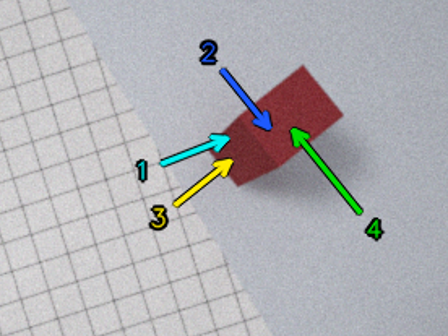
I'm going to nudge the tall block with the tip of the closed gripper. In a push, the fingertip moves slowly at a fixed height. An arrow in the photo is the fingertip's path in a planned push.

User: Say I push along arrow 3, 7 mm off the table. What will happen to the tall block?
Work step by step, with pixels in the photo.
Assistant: The push goes from (176, 204) to (229, 161).
In the photo, it goes mostly right.
The center of mass is at (265, 134). Projected to the push's height, it's at (250, 145).
The push's line passes through the center of mass.
Pushing right, through the center of mass, slides it with almost no turn.
Answer: It slides along with almost no turn.
